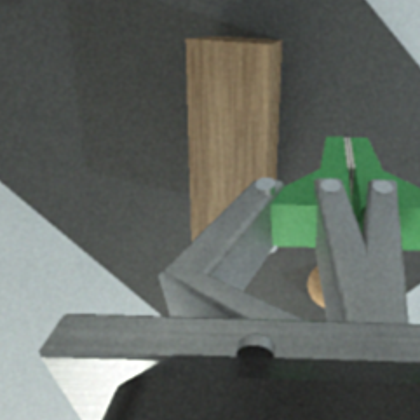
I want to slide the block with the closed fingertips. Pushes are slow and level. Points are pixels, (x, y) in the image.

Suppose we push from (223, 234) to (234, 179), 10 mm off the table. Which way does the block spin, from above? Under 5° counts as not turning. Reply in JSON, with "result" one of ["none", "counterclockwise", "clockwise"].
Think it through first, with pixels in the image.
In the image, it goes mostly up.
The center of mass is at (239, 138). Projected to the push's height, it's at (245, 130).
The push's line passes through the center of mass.
Pushing up, through the center of mass, slides it with almost no turn.
Answer: {"result": "none"}
